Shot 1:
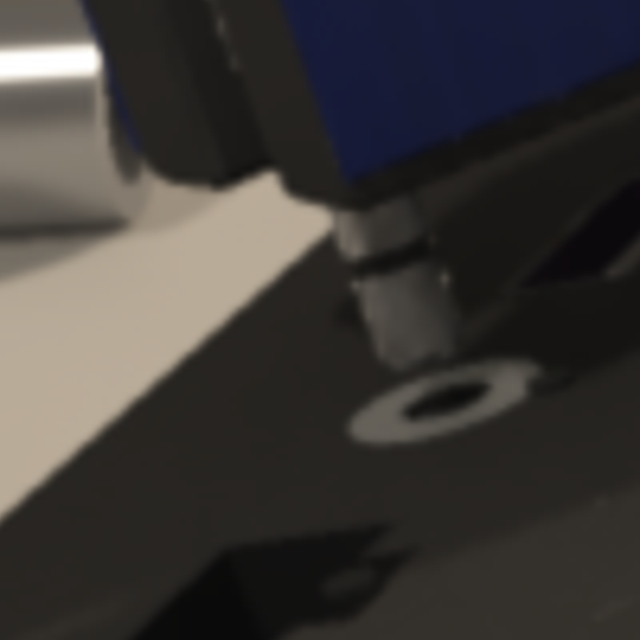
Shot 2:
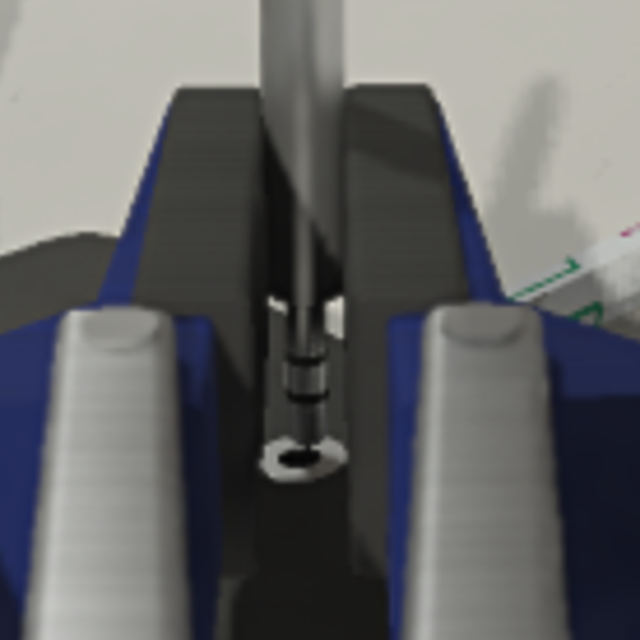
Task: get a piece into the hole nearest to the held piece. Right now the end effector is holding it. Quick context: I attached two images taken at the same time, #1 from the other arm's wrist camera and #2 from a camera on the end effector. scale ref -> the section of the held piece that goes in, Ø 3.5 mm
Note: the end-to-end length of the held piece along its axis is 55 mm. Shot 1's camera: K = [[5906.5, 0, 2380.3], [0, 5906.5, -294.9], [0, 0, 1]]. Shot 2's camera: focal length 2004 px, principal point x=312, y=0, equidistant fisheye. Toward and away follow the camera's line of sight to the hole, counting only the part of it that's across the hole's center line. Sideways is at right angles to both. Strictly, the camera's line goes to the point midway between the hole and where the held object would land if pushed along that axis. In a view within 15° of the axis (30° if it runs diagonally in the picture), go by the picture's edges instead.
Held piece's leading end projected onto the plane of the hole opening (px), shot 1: x=440, y=397
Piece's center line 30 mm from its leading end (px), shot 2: x=303, y=103
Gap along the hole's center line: 0.0018 m
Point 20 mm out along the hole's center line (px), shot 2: x=278, y=242
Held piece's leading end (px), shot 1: x=427, y=357
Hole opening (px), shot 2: x=300, y=458
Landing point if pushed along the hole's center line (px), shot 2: x=309, y=458
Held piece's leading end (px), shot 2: x=307, y=439

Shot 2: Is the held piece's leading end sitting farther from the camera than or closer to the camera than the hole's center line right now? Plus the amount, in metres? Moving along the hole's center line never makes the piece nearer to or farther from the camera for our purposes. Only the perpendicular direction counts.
Closer, 0.0002 m

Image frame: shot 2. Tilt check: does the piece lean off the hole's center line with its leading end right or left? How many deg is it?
Left, 4.2 degrees

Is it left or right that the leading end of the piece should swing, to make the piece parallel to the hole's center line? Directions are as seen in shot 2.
Right
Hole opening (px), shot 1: x=446, y=402
